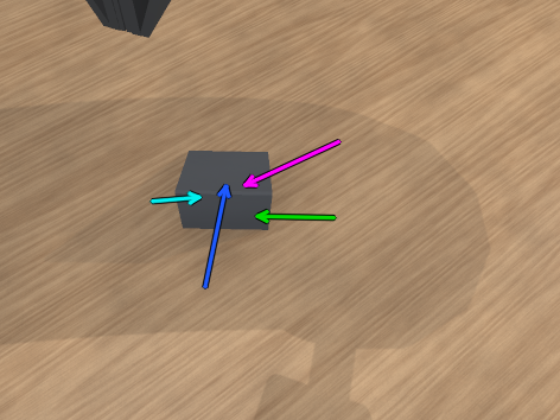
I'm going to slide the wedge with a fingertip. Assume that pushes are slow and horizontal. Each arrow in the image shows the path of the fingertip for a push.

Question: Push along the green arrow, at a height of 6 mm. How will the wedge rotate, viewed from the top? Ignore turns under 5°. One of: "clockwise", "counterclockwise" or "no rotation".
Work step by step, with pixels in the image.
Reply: The push goes from [334, 217] to [257, 216].
In the image, it goes mostly left.
The center of mass is at [226, 189]. Projected to the push's height, it's at [226, 195].
The push's line passes below the center of mass.
Pushing left, below the center of mass, turns it clockwise.
Answer: clockwise
